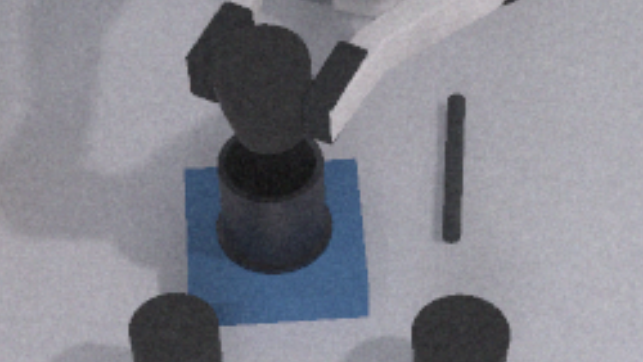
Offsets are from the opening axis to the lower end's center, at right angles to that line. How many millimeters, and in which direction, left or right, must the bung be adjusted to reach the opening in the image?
1.2 mm, left
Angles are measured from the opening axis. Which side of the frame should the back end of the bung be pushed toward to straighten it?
Right
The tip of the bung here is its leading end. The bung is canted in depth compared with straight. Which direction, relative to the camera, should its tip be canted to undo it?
Toward the camera
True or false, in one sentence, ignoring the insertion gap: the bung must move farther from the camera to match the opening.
False, it must not move farther from the camera.
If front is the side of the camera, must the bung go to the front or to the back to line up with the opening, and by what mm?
To the front, 3.7 mm.
